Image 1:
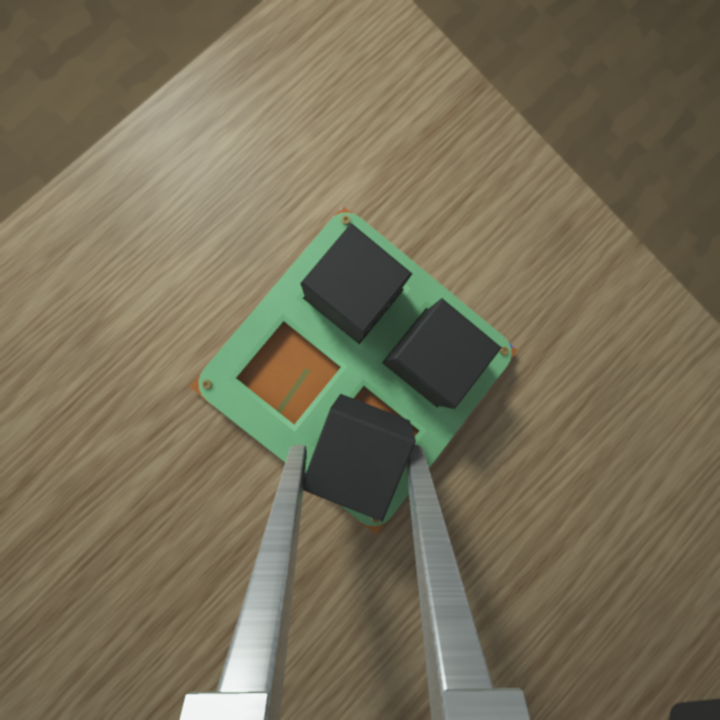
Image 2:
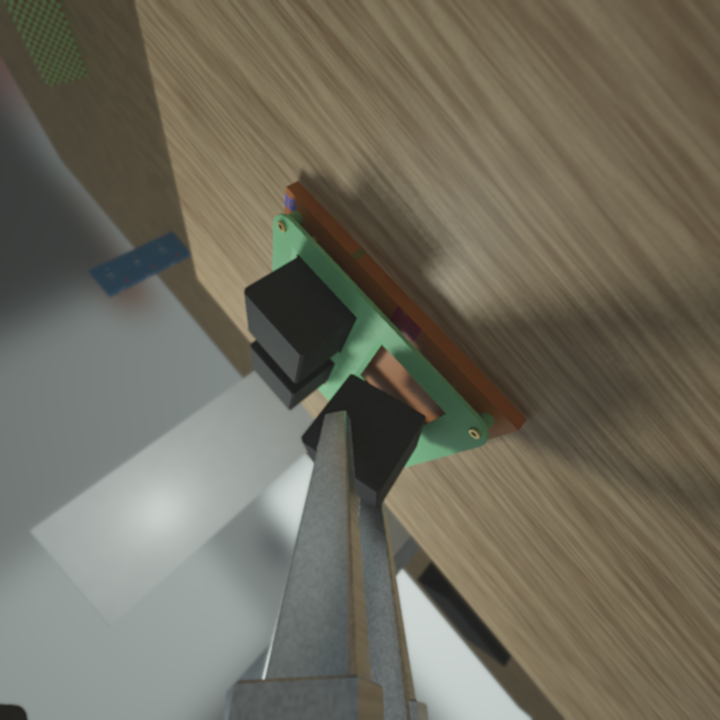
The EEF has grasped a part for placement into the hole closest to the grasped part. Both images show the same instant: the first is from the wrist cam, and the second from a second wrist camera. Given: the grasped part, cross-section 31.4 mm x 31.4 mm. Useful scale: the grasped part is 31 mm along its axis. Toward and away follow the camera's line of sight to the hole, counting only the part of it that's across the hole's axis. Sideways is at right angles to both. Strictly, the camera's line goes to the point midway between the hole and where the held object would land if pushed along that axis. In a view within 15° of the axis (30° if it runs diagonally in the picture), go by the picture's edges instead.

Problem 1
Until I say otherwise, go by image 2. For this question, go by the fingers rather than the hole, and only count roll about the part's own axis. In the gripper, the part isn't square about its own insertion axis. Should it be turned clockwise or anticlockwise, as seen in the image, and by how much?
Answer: anticlockwise, 21°
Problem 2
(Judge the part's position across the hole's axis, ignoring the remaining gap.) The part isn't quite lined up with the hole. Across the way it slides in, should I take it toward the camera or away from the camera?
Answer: toward
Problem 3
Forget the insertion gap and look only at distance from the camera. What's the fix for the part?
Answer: Move it toward the camera.
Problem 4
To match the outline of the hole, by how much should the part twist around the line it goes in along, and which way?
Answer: Clockwise, 18°.
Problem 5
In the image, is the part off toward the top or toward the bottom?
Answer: Bottom
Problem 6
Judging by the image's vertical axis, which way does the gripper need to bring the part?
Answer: Up
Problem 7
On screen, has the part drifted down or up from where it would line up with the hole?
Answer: Down
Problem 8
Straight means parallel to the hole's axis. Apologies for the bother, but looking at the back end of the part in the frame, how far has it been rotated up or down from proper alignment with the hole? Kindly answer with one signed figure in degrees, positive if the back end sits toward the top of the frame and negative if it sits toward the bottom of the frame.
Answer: -11°
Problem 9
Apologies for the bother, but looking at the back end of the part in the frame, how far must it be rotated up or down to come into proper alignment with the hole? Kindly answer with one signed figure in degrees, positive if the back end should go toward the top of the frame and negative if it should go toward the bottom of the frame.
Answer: +11°
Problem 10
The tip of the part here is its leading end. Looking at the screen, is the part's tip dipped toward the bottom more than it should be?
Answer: No
